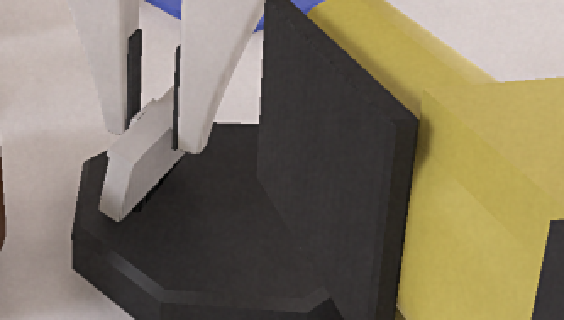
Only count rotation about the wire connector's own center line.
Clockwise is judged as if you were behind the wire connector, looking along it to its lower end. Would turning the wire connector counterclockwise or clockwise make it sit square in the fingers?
counterclockwise
